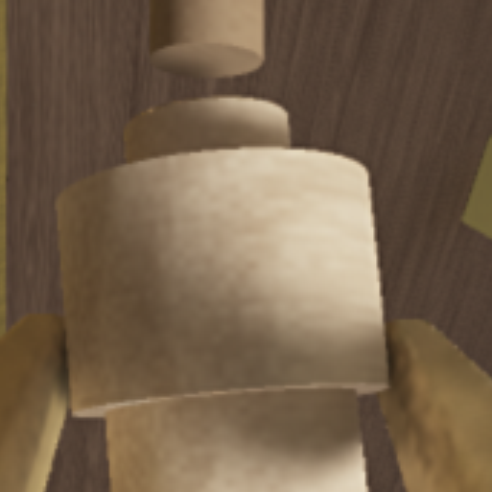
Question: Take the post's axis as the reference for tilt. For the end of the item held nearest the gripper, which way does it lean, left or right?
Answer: right
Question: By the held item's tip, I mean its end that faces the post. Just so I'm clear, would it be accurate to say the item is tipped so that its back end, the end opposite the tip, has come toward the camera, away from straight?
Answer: Yes
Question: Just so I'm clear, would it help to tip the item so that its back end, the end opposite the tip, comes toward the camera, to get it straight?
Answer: No
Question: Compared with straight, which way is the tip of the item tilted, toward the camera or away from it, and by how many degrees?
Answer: Away from the camera, 3°
